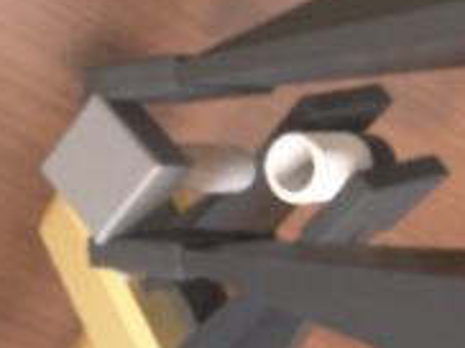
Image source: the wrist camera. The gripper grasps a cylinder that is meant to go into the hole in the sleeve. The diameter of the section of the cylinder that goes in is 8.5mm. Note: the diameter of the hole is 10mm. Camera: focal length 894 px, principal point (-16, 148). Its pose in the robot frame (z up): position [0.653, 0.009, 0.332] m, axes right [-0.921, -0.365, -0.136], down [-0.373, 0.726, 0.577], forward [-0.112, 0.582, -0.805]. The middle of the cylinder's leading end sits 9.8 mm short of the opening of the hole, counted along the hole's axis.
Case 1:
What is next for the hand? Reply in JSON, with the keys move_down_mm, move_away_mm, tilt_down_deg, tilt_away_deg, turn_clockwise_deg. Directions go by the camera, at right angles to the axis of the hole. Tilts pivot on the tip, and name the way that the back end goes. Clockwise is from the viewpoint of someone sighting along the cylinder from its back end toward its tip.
{"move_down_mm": 0.2, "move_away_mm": -4.5, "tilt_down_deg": 1, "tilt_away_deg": 12, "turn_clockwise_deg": 0}
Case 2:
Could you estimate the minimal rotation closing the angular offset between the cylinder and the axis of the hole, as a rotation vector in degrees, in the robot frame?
[-5, 8, 8]
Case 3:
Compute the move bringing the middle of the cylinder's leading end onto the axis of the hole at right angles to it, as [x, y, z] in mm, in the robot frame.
[-1.8, -3.1, 2.7]
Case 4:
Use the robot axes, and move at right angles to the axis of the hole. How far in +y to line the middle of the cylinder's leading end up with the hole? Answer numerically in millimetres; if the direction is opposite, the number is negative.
-3
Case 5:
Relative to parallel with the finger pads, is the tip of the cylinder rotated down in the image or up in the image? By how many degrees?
1° down
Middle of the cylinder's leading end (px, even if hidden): (236, 167)
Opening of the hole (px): (292, 166)
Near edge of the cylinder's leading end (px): (253, 166)
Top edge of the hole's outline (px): (291, 139)
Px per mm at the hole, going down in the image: 5.5
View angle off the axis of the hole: 38°
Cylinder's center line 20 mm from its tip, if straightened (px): (154, 169)
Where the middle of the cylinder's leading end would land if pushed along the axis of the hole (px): (272, 166)
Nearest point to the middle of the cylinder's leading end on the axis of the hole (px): (256, 168)
